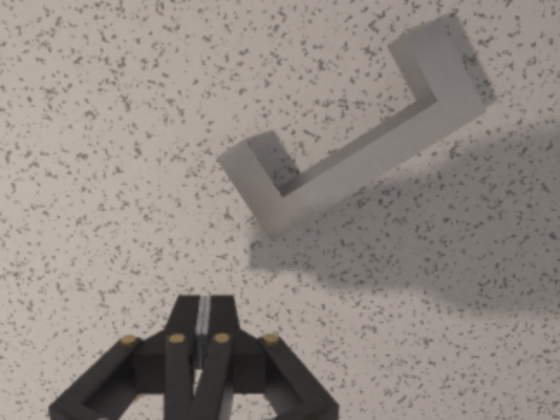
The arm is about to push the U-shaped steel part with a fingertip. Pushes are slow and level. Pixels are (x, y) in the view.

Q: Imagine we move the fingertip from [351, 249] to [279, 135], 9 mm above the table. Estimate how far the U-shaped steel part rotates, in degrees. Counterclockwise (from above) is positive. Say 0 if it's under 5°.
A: -38

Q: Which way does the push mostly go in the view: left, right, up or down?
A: up
